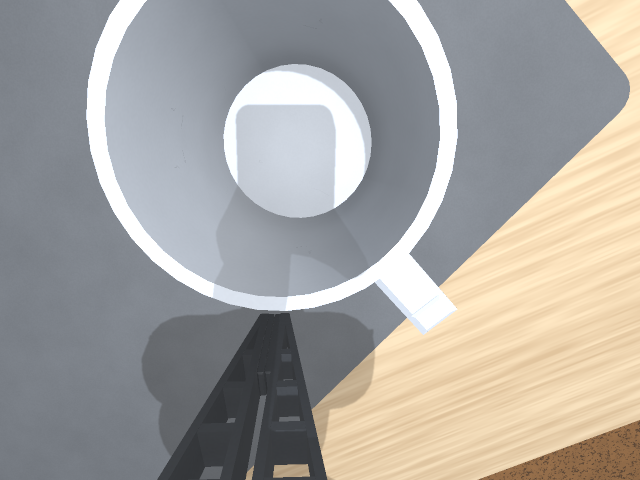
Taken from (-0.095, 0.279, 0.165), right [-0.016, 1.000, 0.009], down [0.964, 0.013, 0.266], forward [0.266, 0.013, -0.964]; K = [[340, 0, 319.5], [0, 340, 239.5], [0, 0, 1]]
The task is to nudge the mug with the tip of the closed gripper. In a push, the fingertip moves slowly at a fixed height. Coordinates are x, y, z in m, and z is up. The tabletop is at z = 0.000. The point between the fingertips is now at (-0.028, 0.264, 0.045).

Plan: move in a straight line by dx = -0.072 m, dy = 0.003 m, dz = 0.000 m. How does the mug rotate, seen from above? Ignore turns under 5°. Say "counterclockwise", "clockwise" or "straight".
clockwise
